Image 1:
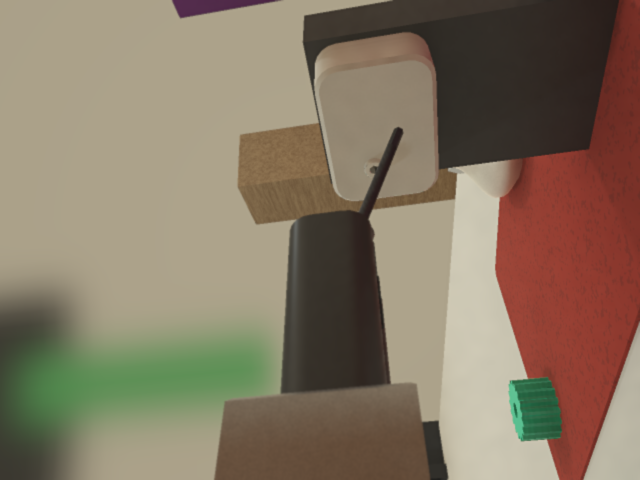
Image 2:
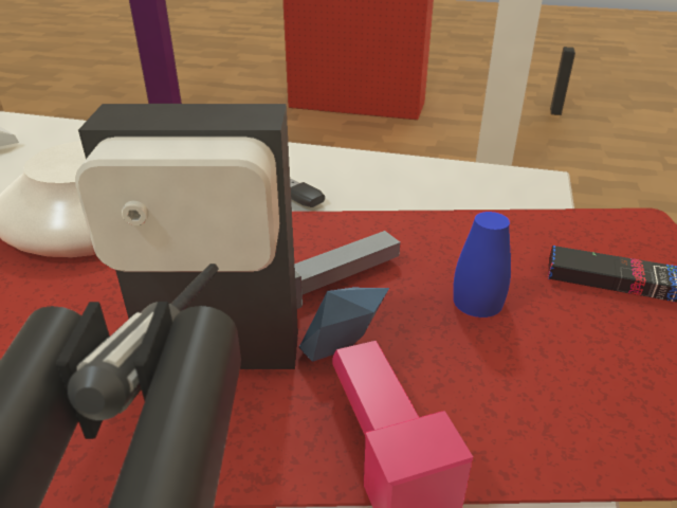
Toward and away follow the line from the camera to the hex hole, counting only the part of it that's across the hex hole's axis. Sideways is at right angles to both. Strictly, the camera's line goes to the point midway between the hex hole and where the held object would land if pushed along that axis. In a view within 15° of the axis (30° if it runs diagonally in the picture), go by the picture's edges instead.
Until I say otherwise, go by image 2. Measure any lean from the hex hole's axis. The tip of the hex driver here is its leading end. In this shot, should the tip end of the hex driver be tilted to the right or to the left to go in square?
It should be tilted to the left.
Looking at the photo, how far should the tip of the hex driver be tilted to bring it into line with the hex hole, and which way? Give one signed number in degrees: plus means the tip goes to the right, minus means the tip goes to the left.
-11°
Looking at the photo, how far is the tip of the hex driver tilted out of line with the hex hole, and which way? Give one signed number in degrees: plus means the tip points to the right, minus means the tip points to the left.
11°
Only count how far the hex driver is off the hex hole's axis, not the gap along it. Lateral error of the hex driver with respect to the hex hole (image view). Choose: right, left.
Right
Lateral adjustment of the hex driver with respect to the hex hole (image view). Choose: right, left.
Left
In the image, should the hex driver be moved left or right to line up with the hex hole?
Left
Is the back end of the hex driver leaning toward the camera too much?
Yes
